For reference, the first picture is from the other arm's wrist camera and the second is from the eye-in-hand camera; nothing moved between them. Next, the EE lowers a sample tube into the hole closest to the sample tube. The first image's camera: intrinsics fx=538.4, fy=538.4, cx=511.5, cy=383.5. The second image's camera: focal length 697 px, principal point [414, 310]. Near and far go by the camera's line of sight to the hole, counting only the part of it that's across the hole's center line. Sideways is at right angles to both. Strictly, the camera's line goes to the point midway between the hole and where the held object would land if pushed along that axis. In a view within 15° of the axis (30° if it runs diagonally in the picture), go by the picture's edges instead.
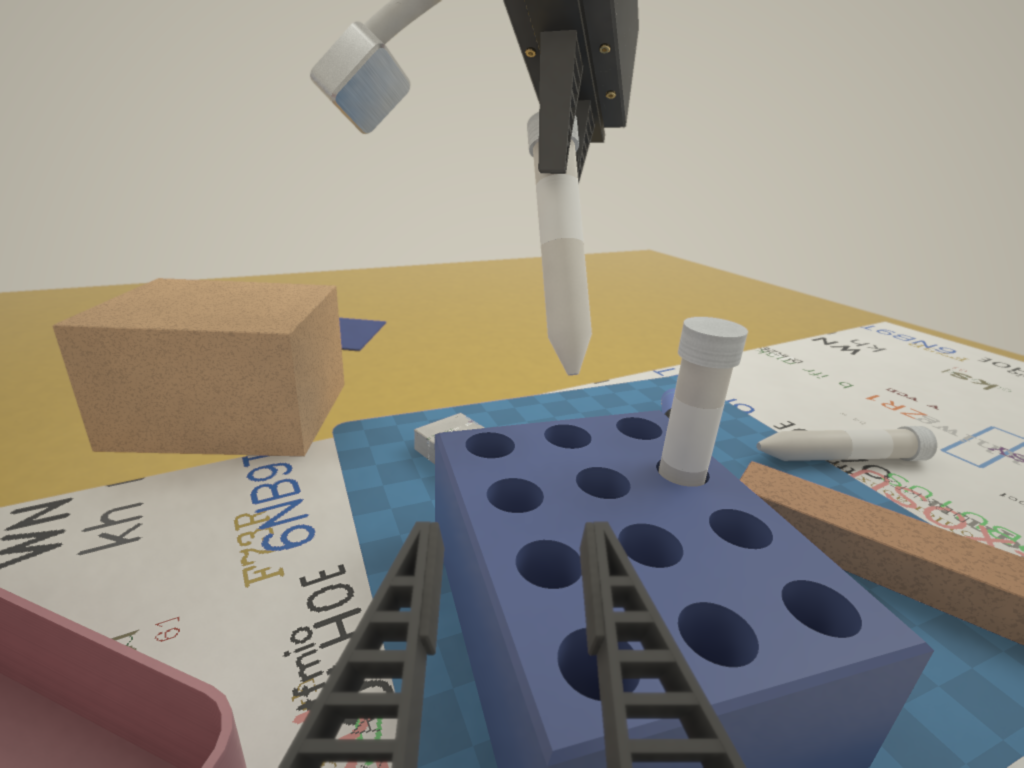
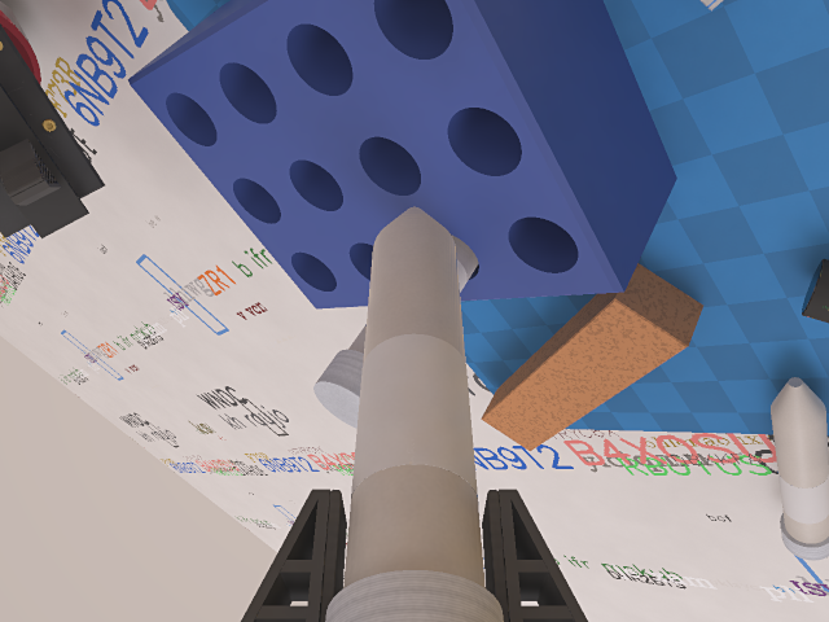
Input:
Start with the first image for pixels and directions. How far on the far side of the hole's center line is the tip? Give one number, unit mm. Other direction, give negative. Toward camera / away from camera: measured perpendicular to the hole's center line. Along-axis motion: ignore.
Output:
-3.8
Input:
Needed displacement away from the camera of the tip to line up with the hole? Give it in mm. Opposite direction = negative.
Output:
3.8
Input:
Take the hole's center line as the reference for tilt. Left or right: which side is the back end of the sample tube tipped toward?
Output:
Left
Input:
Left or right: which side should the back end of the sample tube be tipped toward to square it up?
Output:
Right
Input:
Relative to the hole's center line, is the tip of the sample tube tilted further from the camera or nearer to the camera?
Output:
Nearer
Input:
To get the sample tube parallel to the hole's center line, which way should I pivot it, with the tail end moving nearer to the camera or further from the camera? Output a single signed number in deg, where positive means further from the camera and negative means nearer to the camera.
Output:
-30.9
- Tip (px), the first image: [573, 374]
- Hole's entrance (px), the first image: [567, 436]
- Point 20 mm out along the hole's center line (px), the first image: [571, 400]
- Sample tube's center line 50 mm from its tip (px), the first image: [564, 270]
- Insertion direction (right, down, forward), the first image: [-0.06, 0.91, 0.42]
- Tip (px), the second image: [414, 215]
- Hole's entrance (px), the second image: [484, 143]
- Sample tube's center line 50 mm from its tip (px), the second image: [414, 334]
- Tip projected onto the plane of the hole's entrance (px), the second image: [472, 138]
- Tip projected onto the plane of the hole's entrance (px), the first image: [565, 439]
